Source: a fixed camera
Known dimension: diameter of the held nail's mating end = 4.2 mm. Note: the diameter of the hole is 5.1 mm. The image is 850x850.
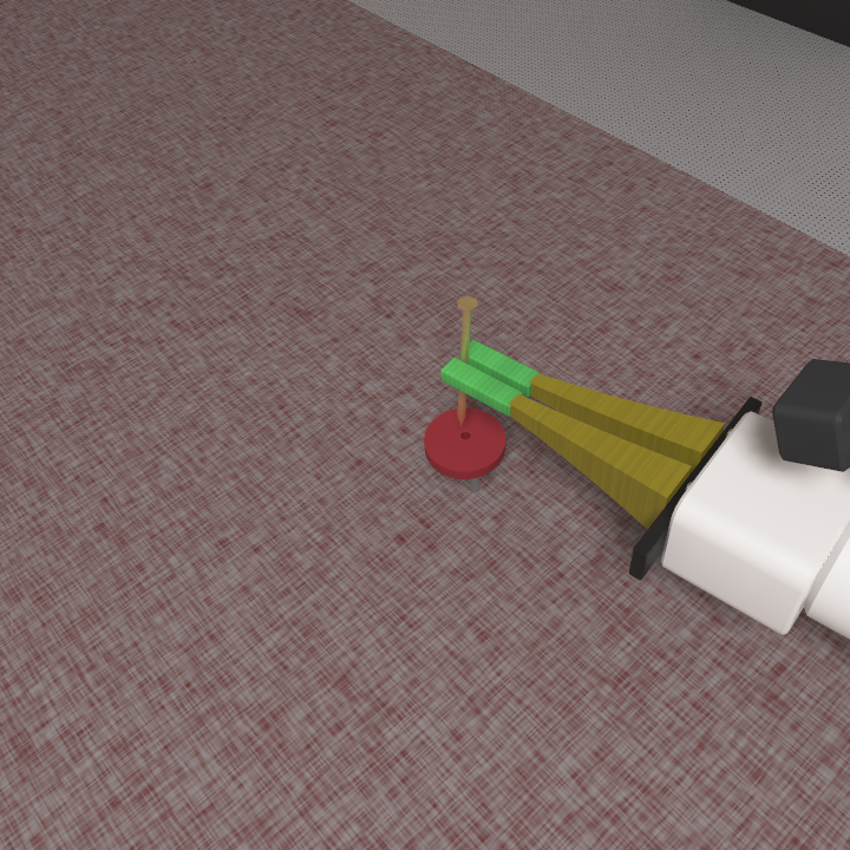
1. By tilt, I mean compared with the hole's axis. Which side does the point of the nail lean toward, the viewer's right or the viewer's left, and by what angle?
The viewer's left, 4°

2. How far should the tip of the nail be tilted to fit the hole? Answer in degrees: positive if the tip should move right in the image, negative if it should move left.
+4°

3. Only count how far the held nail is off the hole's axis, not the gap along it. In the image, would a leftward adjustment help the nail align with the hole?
No

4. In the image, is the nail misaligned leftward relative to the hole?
Yes

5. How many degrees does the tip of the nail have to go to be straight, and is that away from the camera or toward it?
5°, away from the camera

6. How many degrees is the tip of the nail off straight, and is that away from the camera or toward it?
5°, toward the camera

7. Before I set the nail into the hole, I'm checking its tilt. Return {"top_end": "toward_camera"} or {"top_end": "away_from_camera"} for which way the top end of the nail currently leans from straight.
{"top_end": "away_from_camera"}
